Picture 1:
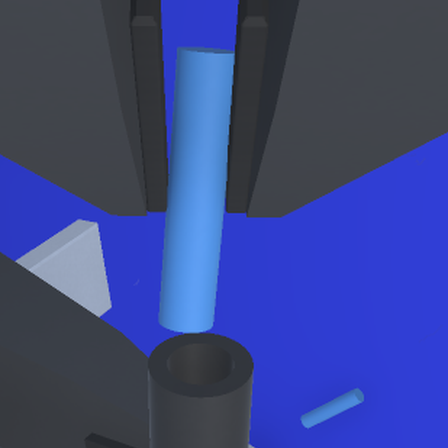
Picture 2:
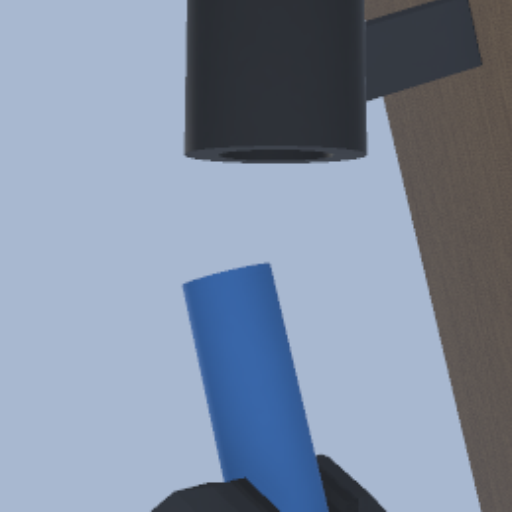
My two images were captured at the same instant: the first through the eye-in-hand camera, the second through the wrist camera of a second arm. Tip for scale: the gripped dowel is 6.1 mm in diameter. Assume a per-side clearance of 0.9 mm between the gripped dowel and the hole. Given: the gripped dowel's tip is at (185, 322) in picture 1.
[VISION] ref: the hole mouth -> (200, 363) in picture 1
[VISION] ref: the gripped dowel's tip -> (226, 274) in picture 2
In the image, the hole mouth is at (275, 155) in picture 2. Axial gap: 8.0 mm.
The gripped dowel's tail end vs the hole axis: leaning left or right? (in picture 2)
right

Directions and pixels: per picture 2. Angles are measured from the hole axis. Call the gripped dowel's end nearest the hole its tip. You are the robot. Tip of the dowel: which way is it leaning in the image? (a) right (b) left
b

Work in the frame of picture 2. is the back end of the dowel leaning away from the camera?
no

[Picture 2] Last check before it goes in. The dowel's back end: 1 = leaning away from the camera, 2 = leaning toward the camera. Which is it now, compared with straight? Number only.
2
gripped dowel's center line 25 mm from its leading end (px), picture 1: (204, 92)
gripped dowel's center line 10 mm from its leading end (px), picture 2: (260, 428)
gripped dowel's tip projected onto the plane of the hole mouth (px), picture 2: (227, 155)
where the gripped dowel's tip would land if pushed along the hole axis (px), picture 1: (185, 378)
